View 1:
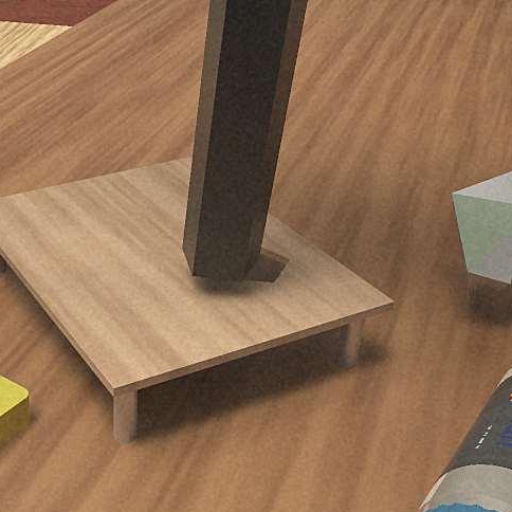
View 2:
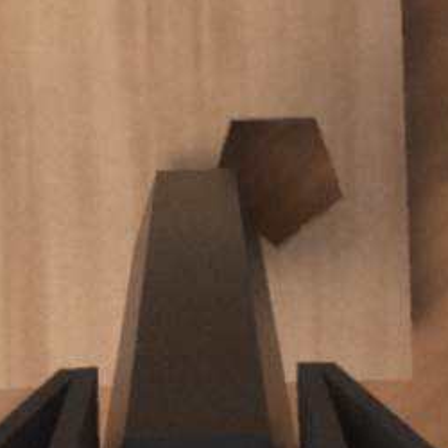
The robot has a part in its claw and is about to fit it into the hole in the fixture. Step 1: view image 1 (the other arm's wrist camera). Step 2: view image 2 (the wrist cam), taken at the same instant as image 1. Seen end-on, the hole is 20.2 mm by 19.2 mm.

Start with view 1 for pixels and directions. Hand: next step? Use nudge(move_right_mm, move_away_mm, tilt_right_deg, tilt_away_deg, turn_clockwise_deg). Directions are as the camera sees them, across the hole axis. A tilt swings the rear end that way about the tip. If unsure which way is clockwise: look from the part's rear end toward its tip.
nudge(6.7, 10.9, -3, 4, 0)
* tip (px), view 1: [219, 259]
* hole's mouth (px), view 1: [248, 261]
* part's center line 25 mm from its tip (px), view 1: [234, 160]
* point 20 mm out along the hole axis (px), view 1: [256, 184]
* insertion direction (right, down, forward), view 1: [0.01, 0.79, 0.62]
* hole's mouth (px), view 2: [275, 177]
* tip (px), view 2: [196, 221]
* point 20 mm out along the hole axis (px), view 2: [286, 204]
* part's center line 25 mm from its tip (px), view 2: [197, 285]
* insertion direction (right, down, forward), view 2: [0.01, 0.02, 1.00]
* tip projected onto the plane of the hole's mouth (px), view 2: [196, 213]
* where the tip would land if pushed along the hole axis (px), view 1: [217, 282]
